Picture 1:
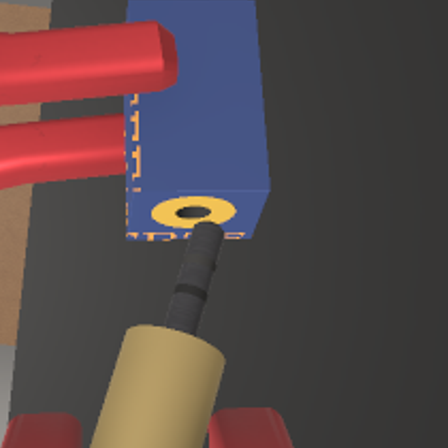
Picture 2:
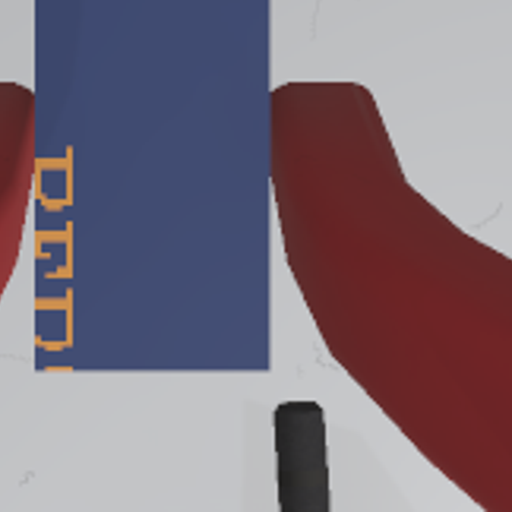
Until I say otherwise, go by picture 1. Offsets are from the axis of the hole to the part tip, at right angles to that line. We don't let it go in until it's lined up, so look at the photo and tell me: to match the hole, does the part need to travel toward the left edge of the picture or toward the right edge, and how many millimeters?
Toward the left edge, 1.8 mm
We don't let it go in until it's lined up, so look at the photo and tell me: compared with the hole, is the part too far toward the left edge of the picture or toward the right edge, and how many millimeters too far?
Toward the right edge, 1.8 mm
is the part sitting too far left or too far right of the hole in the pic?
too far right
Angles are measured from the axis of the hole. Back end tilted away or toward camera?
toward
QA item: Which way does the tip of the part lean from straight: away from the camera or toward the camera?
The tip leans 5° away from the camera.
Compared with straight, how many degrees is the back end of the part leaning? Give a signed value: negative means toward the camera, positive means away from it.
-5°
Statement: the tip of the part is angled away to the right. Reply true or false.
true
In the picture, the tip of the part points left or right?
right
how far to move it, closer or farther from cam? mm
farther, 8.7 mm
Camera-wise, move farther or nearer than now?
Farther
